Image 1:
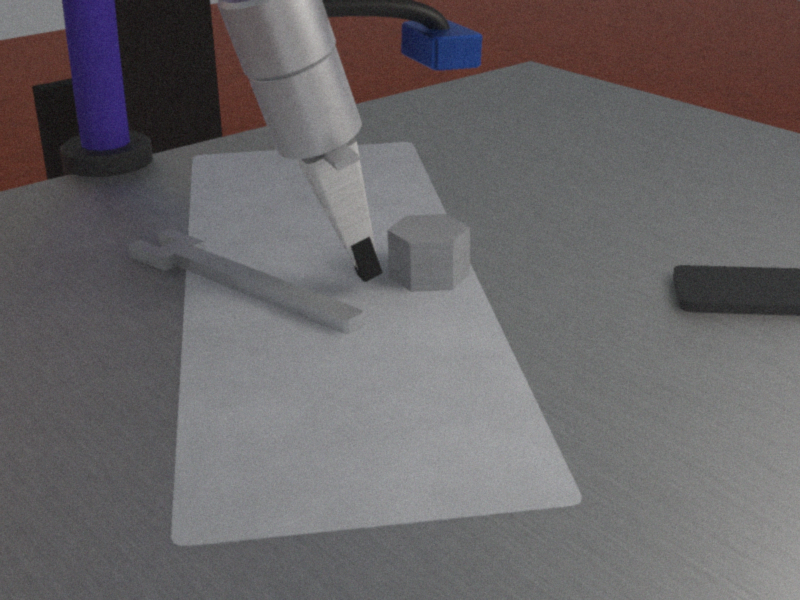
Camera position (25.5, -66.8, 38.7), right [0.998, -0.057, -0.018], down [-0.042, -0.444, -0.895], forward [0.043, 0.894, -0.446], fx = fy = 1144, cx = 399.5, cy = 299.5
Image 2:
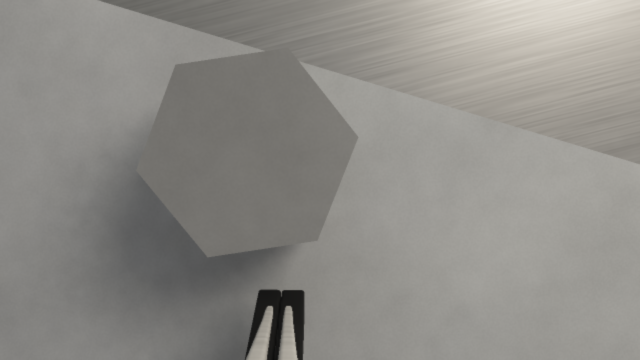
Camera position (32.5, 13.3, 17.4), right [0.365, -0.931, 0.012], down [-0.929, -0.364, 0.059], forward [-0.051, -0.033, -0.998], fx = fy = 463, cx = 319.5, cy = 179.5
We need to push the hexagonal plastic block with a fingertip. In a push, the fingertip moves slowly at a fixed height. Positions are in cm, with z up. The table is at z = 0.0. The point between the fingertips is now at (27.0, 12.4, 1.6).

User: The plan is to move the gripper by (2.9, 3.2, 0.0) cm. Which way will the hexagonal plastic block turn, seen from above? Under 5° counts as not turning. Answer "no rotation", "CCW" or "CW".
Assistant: CW

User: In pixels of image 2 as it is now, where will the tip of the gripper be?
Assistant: (226, 197)

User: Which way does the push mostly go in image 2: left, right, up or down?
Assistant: up

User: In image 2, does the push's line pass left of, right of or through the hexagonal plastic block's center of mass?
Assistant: Left of it
